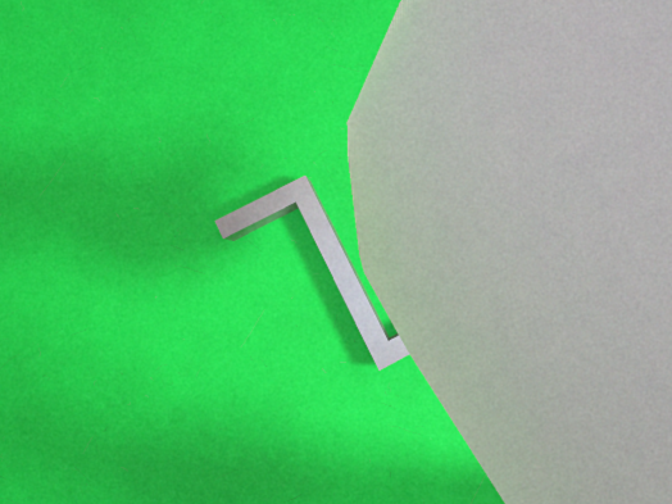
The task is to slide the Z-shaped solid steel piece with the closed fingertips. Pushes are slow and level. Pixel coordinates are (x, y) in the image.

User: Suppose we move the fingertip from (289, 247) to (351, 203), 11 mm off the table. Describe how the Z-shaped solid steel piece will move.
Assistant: It slides, and turns clockwise by about 25° (seen from above).
